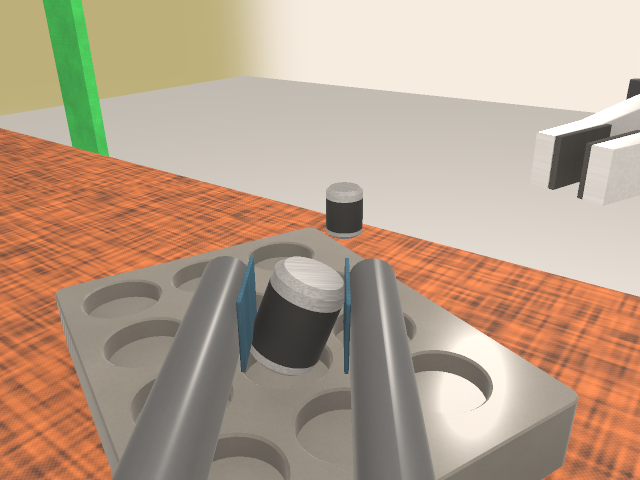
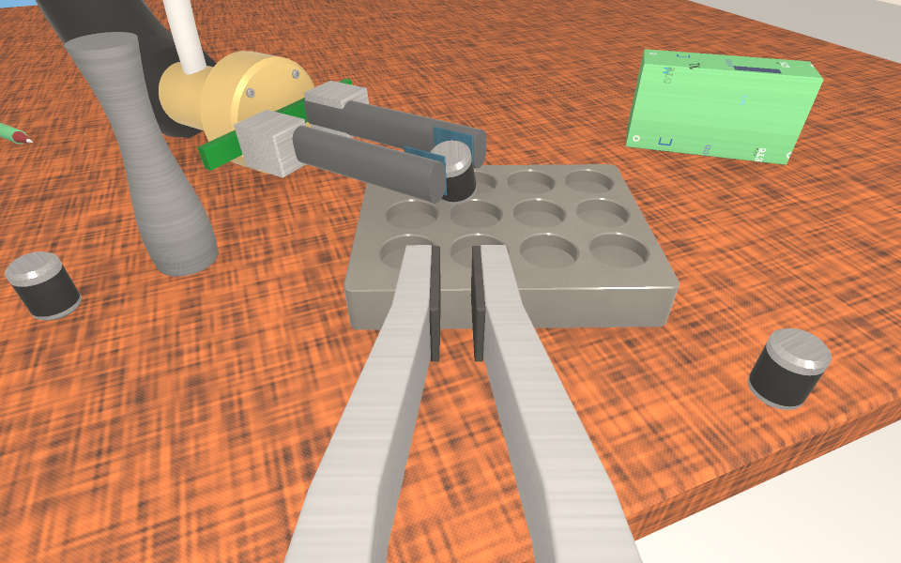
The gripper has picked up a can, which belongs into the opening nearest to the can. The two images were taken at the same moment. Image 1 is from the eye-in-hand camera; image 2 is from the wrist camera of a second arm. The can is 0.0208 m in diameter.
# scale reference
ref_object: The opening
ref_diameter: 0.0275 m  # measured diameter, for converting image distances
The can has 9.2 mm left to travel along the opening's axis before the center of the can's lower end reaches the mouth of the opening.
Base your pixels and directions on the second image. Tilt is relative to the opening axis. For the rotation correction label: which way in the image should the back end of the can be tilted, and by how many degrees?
Right, 8°

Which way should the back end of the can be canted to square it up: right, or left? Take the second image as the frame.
It should be canted right.

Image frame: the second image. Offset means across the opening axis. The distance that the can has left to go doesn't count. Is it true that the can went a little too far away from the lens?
Yes

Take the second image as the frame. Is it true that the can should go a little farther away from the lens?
No

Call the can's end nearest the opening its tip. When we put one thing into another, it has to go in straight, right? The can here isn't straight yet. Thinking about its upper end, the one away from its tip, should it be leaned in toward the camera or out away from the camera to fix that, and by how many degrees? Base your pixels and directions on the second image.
Out away from the camera, 20 degrees.

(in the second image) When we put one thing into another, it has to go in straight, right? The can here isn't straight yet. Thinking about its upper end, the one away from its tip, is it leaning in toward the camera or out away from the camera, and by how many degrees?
In toward the camera, 20 degrees.
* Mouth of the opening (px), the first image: (286, 358)
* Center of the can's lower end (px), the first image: (280, 356)
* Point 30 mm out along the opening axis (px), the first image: (282, 272)
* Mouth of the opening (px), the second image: (475, 213)
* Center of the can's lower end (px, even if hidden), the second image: (457, 191)
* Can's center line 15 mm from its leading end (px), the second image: (452, 171)
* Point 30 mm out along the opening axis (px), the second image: (476, 160)
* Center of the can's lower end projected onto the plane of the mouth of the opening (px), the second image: (457, 206)
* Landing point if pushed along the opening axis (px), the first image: (281, 382)
